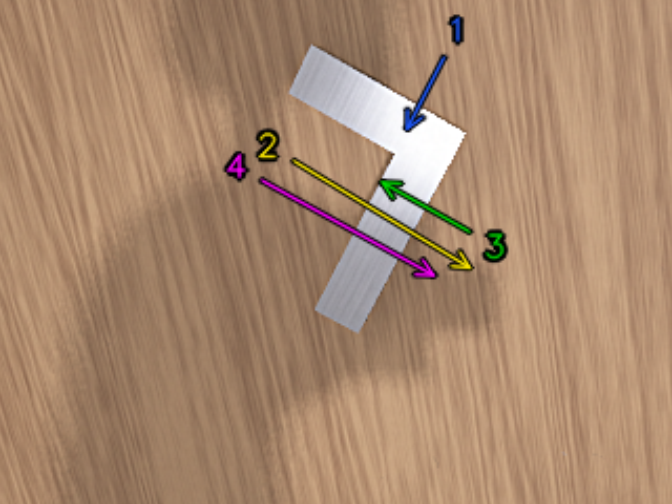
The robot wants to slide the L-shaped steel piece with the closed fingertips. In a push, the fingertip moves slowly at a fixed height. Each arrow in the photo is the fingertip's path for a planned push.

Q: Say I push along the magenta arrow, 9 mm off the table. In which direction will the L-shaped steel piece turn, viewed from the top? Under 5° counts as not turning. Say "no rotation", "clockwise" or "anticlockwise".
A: anticlockwise
